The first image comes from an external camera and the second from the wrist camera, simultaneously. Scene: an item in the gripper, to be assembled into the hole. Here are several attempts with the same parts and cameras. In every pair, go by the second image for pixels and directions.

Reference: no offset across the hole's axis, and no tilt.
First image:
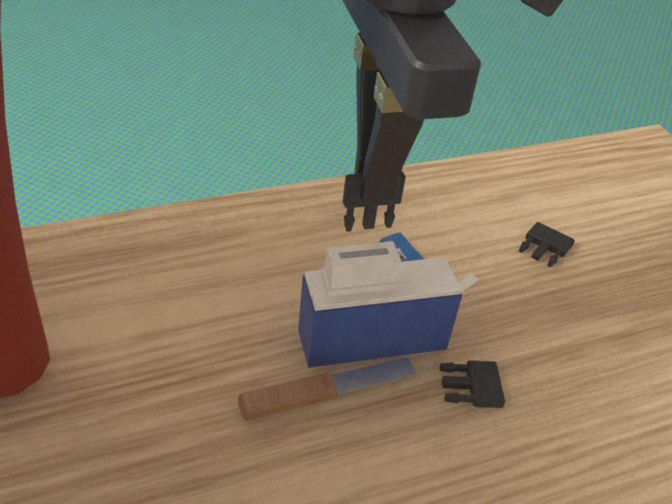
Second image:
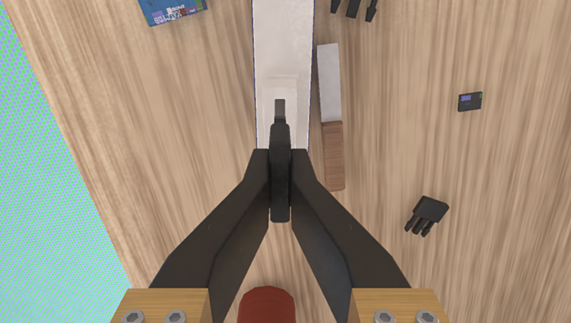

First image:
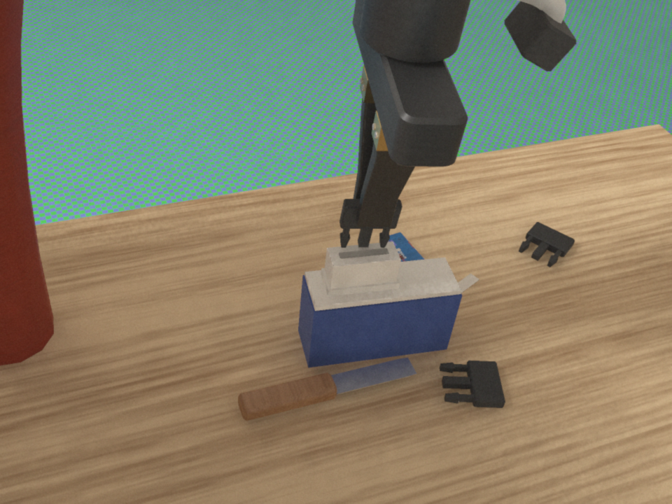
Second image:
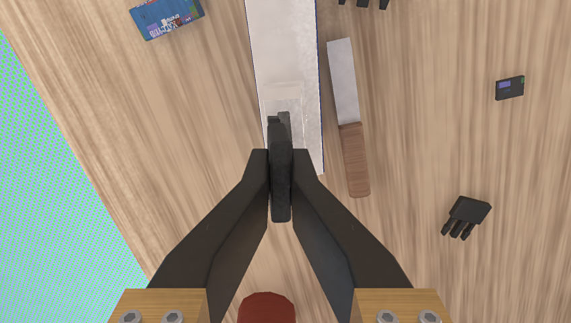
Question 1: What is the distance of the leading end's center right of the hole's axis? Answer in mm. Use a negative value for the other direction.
-7

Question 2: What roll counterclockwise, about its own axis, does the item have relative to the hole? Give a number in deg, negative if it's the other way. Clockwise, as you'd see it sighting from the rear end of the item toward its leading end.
-6

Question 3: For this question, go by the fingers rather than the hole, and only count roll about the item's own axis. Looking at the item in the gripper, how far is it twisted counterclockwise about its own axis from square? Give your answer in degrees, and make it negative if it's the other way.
0

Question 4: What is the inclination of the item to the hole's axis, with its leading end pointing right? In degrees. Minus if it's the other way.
-8
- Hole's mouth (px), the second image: [286, 143]
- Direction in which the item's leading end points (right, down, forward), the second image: [-0.10, -0.44, 0.89]

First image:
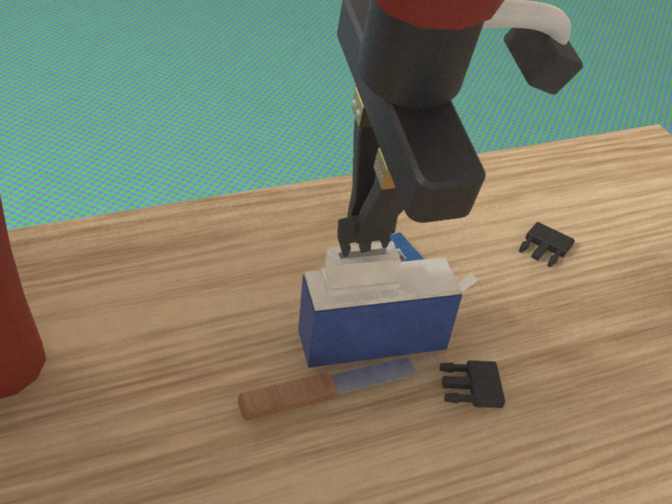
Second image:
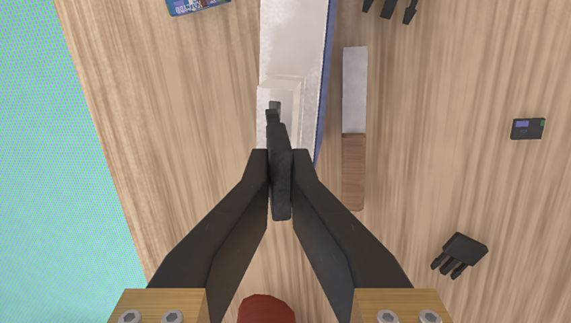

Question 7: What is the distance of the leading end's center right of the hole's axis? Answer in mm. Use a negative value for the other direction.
0

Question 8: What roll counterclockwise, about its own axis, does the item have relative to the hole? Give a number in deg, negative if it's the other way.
+2

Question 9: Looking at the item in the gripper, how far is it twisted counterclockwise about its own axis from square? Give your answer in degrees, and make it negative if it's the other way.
0

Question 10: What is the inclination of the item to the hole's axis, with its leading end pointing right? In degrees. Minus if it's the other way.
-19
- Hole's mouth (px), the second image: [273, 133]
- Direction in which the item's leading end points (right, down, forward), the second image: [-0.12, -0.56, 0.82]

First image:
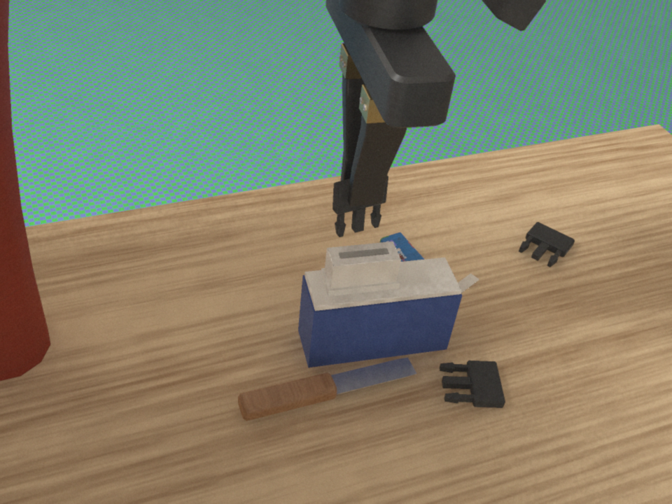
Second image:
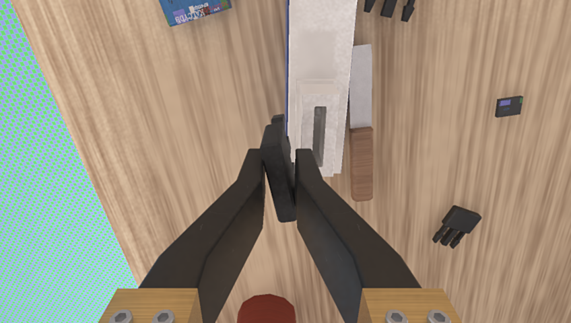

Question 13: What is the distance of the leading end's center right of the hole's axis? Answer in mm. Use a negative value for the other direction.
-19

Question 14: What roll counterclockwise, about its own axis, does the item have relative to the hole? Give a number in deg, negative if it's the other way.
+12

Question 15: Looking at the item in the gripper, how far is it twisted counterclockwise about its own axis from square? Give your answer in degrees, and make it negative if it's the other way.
+12

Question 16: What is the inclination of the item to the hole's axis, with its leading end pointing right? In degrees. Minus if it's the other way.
+4
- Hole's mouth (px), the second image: [318, 138]
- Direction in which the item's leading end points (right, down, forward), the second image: [0.06, -0.47, 0.88]

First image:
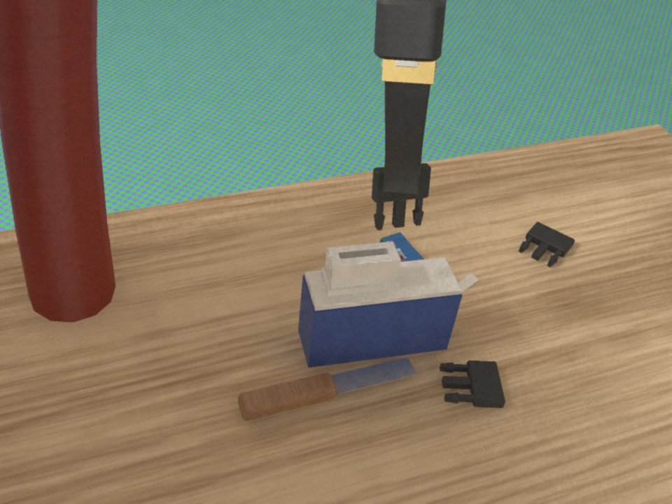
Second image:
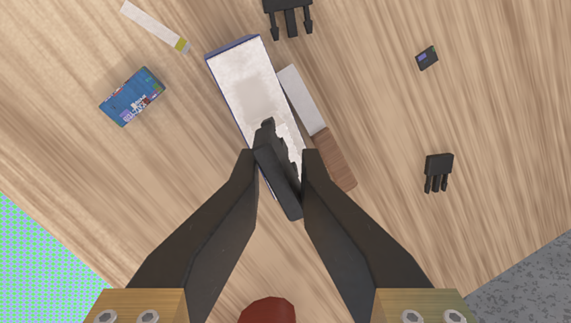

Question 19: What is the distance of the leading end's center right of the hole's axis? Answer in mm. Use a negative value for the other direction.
-9

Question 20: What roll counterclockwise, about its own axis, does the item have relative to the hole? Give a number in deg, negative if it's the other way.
+2

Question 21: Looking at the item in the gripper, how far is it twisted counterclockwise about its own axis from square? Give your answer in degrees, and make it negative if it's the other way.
+25

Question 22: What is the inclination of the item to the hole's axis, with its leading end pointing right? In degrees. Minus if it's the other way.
+13
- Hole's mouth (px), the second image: [285, 163]
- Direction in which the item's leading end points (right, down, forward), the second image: [0.00, -0.44, 0.90]

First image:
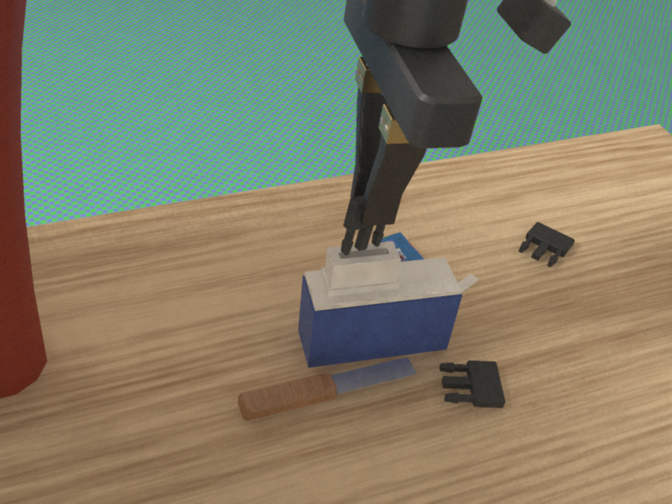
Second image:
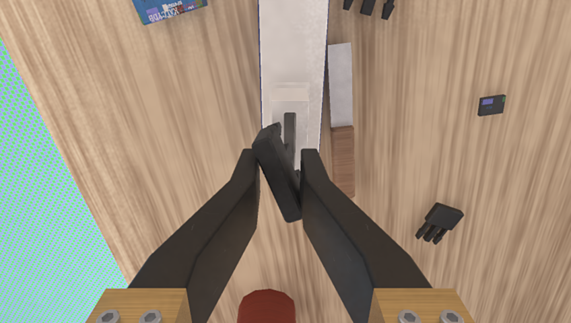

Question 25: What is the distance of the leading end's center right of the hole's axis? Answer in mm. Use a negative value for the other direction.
-2

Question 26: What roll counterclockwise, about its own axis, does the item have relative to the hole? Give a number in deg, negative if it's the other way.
+23

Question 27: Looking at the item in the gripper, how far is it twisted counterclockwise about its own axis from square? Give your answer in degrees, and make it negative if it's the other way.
+22

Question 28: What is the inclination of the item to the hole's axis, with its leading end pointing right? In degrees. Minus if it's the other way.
+5
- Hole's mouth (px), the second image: [289, 143]
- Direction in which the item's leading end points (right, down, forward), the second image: [0.09, -0.34, 0.94]
